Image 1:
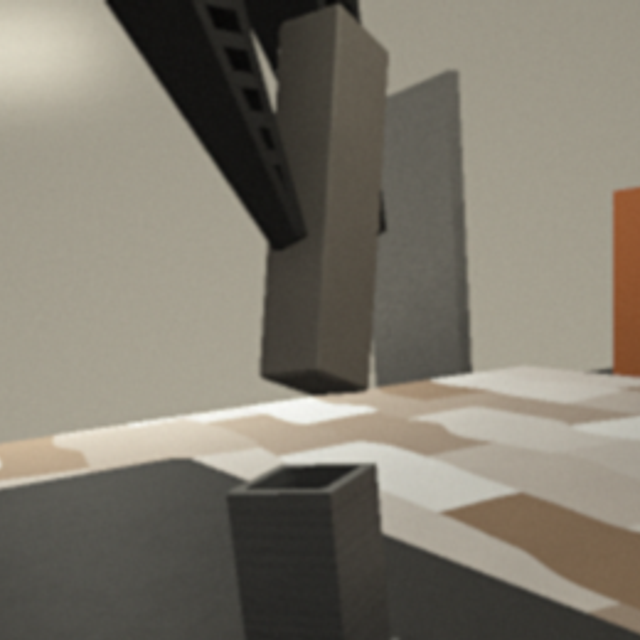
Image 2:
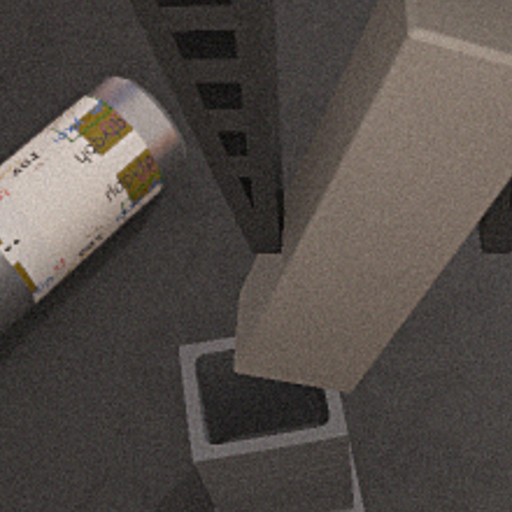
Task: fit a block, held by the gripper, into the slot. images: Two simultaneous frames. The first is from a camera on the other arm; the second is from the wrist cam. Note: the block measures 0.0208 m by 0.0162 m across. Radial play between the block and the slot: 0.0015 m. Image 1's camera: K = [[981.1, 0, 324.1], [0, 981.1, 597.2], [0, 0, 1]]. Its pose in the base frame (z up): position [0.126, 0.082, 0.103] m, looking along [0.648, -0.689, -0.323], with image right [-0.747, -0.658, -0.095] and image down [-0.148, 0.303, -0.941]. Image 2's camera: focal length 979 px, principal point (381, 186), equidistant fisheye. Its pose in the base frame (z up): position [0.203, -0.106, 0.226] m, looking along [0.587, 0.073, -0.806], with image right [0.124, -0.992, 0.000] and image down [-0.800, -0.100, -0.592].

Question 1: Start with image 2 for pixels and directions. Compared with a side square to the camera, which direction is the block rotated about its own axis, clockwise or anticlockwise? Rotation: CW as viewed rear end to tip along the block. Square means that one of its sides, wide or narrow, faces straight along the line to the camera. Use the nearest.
Anticlockwise
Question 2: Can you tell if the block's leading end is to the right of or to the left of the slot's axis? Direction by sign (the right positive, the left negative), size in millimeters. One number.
+7.6
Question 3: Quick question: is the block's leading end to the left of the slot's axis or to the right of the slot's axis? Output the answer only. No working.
Right
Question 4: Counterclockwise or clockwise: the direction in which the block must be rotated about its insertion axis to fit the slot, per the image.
counterclockwise
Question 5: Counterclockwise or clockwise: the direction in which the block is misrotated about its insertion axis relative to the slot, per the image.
clockwise
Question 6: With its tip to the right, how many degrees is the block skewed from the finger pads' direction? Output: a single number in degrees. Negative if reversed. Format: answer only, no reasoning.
-21
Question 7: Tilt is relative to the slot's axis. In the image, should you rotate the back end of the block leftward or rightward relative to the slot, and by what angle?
Leftward, 21°
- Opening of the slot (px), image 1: (304, 477)
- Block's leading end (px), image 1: (314, 386)
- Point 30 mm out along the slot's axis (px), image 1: (289, 339)
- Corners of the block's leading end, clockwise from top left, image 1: (262, 379), (316, 374), (364, 392), (312, 396)
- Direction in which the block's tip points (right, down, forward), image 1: [-0.06, 1.00, 0.00]
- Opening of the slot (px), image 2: (260, 389)
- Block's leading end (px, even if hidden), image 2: (294, 343)
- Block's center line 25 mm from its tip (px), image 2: (341, 264)
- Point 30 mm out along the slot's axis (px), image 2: (240, 313)
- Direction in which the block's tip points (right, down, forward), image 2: [-0.35, 0.60, 0.72]
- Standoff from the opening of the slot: 18.9 mm
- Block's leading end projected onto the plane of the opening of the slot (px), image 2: (302, 389)
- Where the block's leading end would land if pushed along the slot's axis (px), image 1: (322, 469)
